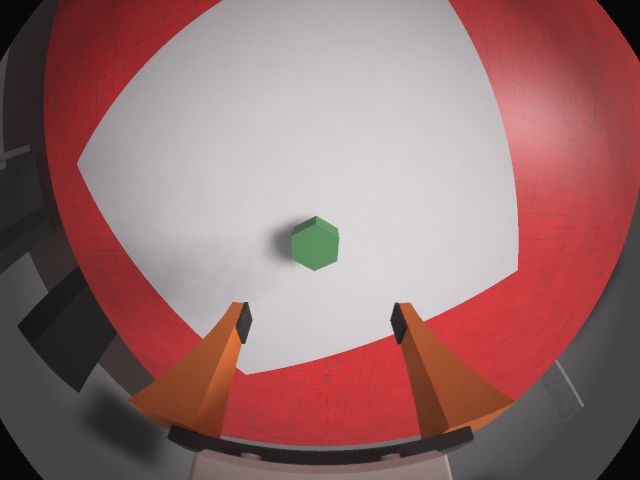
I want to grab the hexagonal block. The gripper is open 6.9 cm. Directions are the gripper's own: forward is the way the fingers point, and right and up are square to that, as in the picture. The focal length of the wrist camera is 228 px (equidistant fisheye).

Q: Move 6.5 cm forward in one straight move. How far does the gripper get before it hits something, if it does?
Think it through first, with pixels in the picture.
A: Path of the gripper's tip: [321, 313] to [321, 248]
Height above the table: 7.9 cm to 1.4 cm
Nothing is in the way.
Answer: All the way
